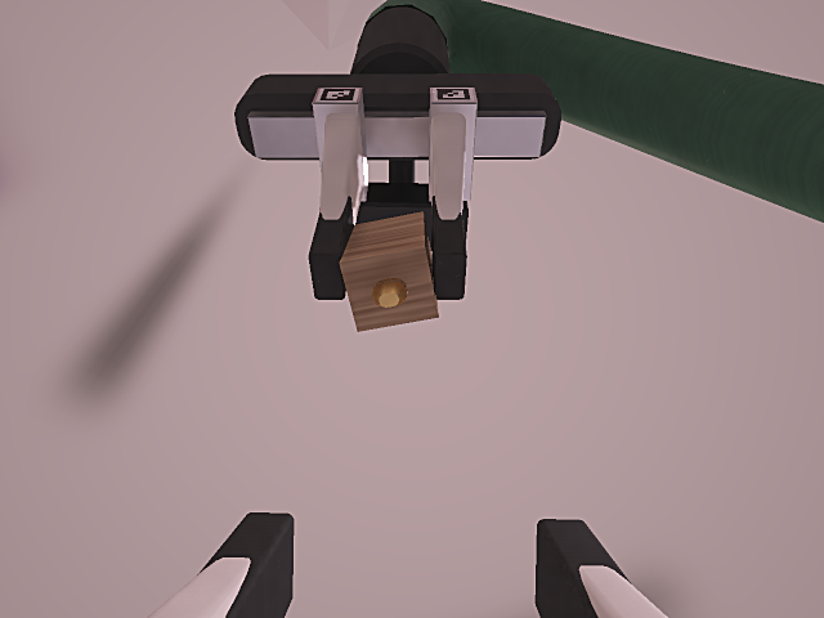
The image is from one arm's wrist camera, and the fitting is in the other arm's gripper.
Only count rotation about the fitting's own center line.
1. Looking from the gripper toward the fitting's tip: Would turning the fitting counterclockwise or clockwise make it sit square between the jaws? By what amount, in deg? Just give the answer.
counterclockwise, 11°
